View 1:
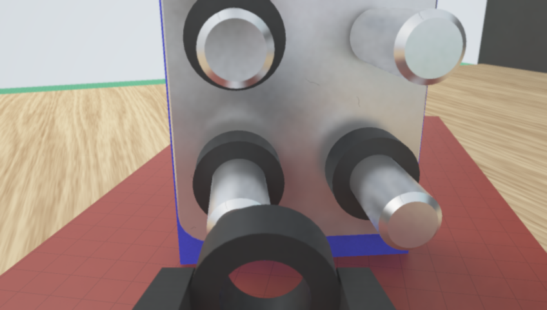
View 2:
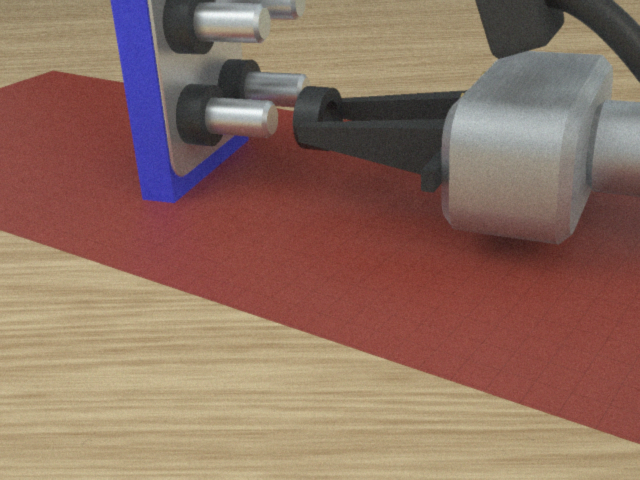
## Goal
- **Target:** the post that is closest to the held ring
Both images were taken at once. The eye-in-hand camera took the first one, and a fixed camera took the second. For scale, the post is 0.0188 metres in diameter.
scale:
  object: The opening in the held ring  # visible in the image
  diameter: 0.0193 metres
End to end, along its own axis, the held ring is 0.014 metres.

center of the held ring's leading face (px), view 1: [266, 264]
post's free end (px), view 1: [240, 232]
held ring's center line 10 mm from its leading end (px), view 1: [265, 289]
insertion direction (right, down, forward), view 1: [-0.09, -0.33, 0.94]
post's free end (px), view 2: [272, 119]
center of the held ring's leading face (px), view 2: [306, 117]
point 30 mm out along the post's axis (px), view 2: [328, 123]
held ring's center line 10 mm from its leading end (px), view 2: [324, 119]
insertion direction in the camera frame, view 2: [-0.94, -0.11, 0.33]
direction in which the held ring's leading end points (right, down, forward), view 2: [-0.90, -0.14, 0.41]
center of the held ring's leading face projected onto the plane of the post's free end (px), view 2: [276, 115]
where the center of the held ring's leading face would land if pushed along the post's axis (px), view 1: [261, 230]
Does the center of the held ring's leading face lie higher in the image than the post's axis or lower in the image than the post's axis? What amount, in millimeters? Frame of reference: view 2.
higher, 2 mm
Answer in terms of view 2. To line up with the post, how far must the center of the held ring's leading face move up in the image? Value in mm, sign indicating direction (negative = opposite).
-2
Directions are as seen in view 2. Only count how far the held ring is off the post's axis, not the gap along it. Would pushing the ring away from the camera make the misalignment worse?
Yes
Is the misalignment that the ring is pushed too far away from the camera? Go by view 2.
Yes
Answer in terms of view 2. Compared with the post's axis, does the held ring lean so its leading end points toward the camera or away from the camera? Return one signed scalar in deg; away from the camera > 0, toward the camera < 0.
4.9
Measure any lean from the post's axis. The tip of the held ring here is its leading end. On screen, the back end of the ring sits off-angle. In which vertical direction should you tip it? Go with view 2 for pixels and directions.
Up
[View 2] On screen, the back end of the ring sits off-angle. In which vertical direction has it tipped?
Down
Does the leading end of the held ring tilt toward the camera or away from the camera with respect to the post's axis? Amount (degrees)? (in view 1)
away, 0.5°
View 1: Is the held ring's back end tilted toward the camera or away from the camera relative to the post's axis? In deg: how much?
toward, 0.5°
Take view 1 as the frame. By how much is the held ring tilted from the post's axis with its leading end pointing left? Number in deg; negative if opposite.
-5.1
